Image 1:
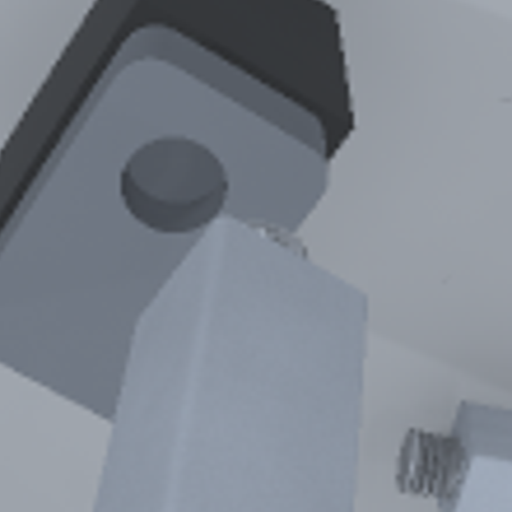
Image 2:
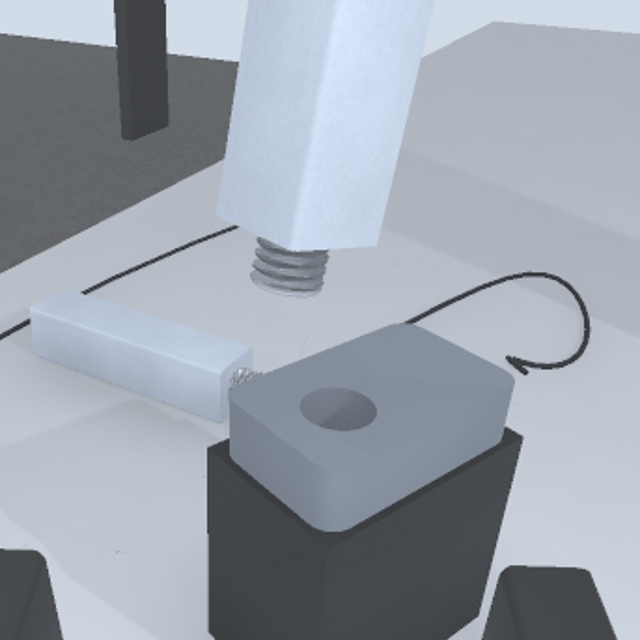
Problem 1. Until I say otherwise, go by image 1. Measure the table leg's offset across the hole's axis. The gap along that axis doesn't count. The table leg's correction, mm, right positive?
-13.7 mm

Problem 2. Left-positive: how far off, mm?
-13.7 mm

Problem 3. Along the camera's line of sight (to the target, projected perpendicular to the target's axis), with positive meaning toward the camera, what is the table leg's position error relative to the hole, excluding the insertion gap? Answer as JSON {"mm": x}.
{"mm": 1.2}

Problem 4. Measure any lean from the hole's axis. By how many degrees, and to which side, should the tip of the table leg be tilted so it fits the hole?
5° to the left

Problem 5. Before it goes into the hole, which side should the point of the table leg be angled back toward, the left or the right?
It should be angled back toward the left.

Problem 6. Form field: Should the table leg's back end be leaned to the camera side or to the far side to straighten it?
The back end should be leaned 10° to the camera side.
